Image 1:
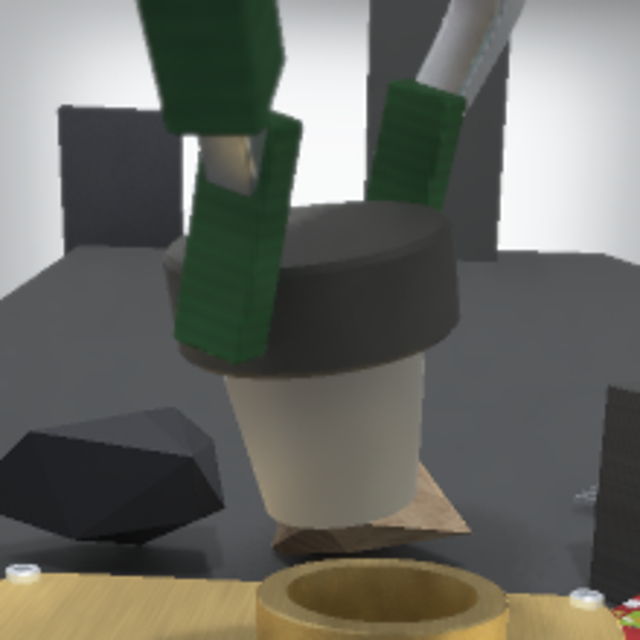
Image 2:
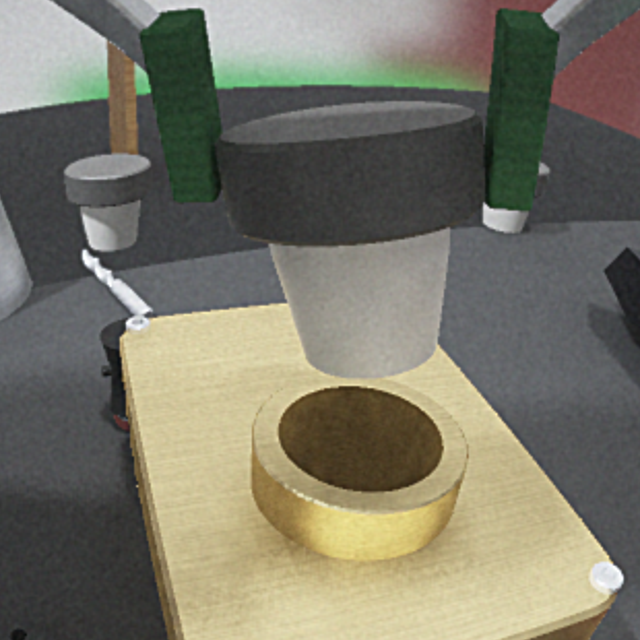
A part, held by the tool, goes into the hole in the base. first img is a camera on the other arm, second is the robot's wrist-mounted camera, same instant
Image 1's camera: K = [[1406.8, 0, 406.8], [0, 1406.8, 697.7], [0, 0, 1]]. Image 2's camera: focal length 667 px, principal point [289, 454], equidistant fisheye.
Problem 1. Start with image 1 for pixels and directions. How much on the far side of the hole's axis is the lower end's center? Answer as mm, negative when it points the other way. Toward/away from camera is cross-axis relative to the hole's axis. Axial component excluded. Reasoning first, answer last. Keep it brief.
Image 1: lower end at [341, 497], hole at [382, 592]
Image 2: lower end at [370, 345], hole at [361, 434]
Let g be the gap along the axis, d the offset away from image 1's camera, and s the offset to the right in image 1
s ≈ -6.8 mm
In image 1 it looks 14.4 mm out along the axis: 0.95 g + 0.3 d = 14.4
In image 2 it looks -0.8 mm across the axis (right is positive): 0.87 d + 0.49 s = -0.8
Solving: g = 14.2 mm, d = 2.9 mm
So: 2.9
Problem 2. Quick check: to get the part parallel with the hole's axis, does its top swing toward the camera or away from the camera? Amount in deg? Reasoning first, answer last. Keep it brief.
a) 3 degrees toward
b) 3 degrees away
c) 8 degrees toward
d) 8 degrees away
If it were straight, the part would be seen about 76° from end-on
It's seen about 68° from end-on
Its top leans 76 - 68 = 8° toward the camera, so its lower end points away from the camera
So: d
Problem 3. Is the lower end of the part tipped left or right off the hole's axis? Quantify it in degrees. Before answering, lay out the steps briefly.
Lower end at [341, 497]
30 mm back along its center line: [316, 303]
If it were straight, that would be at [346, 296]
The difference has a component of 29.3 px left
At about 6.9 px/mm, that's 29.3 / 6.9 = 4.2 mm
Its top leans asin(4.2 / 30) = 8° that way, so its lower end points right
So: right, 8 degrees
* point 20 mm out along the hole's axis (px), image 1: [386, 465]
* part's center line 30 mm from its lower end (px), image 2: [353, 179]
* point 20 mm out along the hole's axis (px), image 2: [375, 338]
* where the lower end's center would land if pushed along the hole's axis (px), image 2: [361, 409]
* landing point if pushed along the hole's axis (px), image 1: [339, 585]
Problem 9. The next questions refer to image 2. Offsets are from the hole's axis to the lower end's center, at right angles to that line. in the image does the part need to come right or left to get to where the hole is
right
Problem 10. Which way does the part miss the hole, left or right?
left
